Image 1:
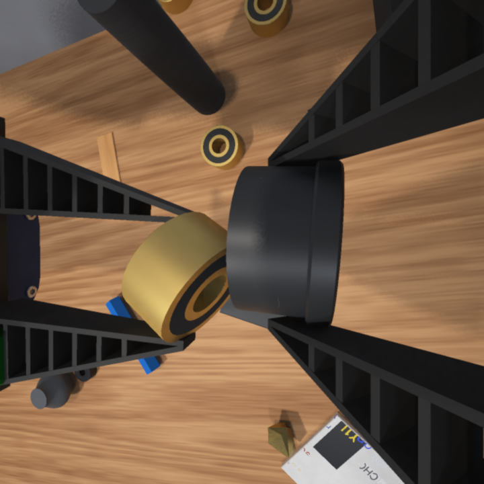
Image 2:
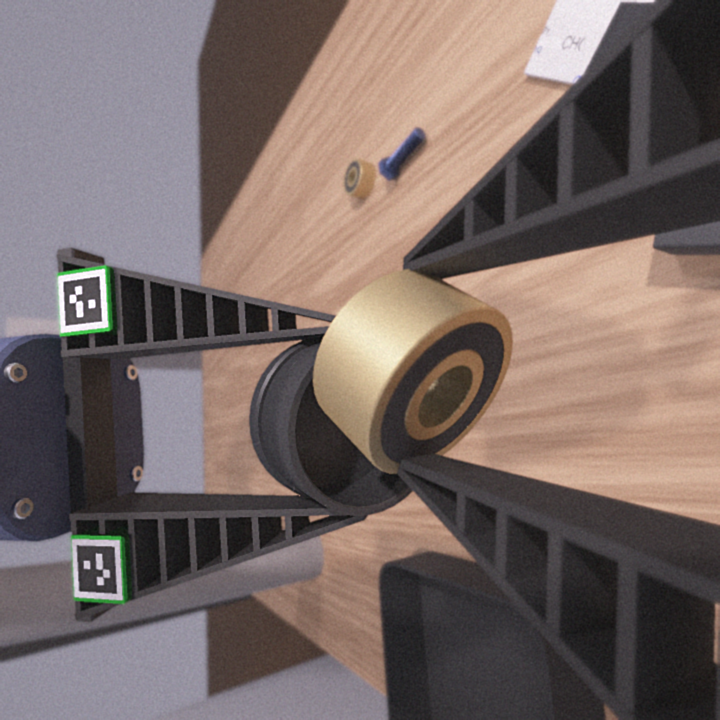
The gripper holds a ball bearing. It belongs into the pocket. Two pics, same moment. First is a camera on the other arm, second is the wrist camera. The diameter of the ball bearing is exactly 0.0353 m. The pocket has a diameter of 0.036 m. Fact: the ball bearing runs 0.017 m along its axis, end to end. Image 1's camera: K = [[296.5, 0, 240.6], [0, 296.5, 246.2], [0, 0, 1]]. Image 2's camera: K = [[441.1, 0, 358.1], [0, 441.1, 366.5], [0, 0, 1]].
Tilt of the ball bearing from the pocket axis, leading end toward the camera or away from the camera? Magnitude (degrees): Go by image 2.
16° toward

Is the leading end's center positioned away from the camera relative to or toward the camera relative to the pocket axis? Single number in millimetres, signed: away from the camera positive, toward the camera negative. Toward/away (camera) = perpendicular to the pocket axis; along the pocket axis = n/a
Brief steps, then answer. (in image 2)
Image 2: leading end at (387, 351), pocket at (372, 426)
Image 1: leading end at (210, 293), pocket at (247, 238)
Let g be the gap along the axis, d the offset away from image 2's camera, and s the offset downward in image 2
s ≈ -16.2 mm
In image 2 it looks -0.4 mm out along the axis: 0.53 g + 0.84 d + 0.13 s = -0.4
In image 1 it looks 9.6 mm out along the axis: 0.97 g - 0.22 d + 0.03 s = 9.6
Solving: g = 9.5 mm, d = -4.0 mm
=> -4.0

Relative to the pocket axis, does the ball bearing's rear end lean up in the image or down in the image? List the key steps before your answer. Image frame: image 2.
Leading end at (387, 351)
10 mm back along its center line: (420, 377)
If it were straight, that would be at (417, 350)
The difference has a component of 25.1 px down in the image
At about 5.35 px/mm, that's 25.1 / 5.35 = 4.7 mm
Its rear end leans asin(4.7 / 10) = 28° that way, so its leading end points up in the image
=> down
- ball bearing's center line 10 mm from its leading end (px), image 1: (186, 273)
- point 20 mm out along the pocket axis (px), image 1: (182, 234)
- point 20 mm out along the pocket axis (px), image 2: (427, 440)
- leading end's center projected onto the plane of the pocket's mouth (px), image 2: (364, 352)
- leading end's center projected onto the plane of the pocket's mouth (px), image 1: (242, 297)

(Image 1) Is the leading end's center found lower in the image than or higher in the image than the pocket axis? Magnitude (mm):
16.7 mm lower
